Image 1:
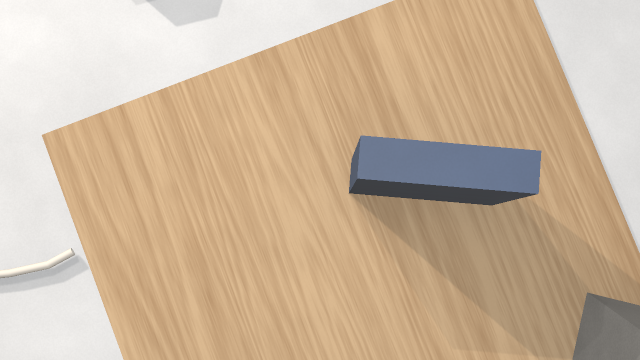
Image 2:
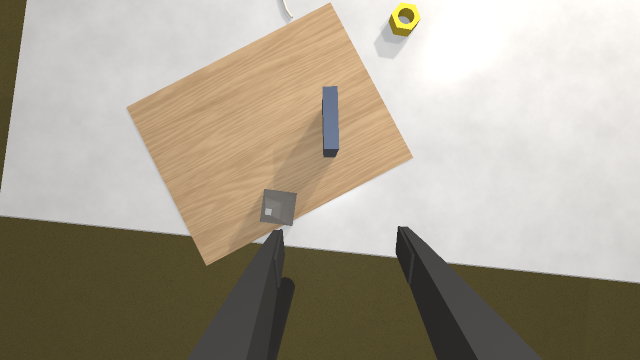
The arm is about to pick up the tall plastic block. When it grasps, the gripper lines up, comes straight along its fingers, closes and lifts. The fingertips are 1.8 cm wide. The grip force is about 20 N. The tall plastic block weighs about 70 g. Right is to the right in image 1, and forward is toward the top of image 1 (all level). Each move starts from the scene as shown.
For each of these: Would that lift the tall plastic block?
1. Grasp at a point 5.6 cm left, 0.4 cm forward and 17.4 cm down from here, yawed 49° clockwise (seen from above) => No.
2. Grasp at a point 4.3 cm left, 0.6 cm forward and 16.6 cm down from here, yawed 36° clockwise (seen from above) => No.
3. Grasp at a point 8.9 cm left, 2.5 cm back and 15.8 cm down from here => No.
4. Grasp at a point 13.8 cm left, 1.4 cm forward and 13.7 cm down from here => Yes.
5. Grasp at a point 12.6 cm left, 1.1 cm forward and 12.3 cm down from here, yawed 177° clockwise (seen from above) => No.
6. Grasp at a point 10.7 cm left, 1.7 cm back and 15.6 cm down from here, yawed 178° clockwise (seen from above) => No.
